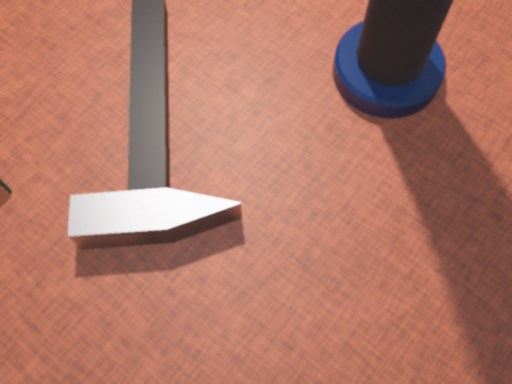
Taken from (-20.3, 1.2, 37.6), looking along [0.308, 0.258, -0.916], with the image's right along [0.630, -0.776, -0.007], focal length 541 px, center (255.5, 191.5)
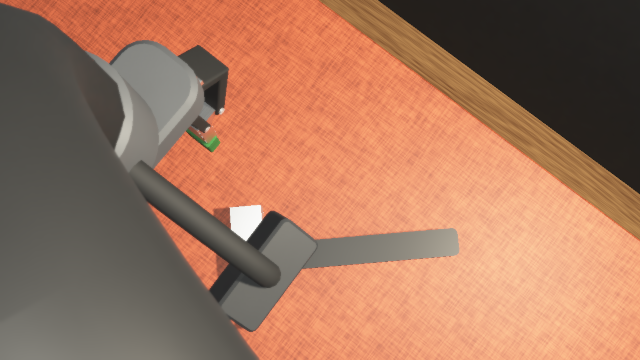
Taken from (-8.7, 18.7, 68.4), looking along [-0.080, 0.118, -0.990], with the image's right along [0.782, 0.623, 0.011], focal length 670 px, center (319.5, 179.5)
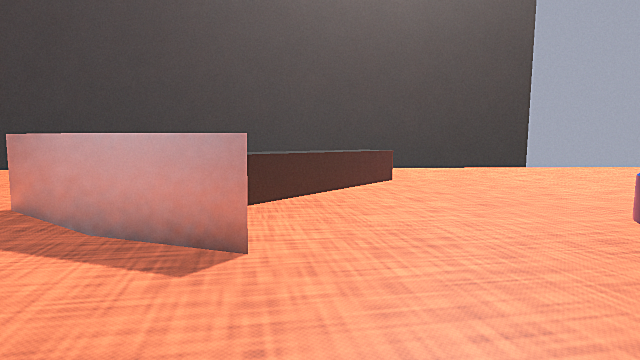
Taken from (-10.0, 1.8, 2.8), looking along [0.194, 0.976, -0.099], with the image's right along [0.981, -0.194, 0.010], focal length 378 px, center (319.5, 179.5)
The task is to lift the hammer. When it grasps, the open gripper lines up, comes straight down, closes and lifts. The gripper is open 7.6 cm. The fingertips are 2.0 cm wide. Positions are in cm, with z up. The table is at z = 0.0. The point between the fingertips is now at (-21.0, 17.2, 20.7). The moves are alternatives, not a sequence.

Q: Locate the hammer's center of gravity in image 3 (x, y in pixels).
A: (137, 176)

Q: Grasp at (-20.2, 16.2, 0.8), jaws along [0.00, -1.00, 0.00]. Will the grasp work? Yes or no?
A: No

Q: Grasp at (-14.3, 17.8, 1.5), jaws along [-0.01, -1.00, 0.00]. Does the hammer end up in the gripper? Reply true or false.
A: false
